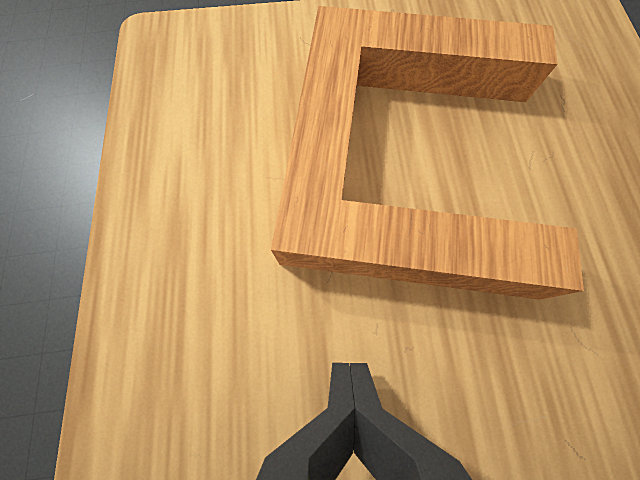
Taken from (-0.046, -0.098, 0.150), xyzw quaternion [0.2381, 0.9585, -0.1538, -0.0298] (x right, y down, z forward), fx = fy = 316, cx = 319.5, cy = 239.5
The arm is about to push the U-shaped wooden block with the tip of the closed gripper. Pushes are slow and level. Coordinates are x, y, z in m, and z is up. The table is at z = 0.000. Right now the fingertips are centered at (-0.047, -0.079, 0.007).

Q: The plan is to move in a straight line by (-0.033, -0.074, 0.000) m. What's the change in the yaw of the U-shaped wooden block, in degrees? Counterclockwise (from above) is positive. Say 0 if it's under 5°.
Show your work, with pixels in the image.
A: The push goes from (349, 382) to (334, 203).
In the image, it goes mostly up.
The center of mass is at (395, 138). Projected to the push's height, it's at (392, 146).
The push's line passes left of the center of mass.
Pushing up, left of the center of mass, turns it clockwise.
Answer: -9

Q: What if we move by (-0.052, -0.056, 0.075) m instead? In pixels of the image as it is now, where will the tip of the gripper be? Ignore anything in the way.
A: (439, 107)

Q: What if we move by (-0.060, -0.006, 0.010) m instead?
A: (469, 298)

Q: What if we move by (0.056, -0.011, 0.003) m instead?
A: (211, 429)

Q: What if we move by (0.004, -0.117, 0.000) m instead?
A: (231, 167)

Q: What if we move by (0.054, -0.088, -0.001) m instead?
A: (158, 259)
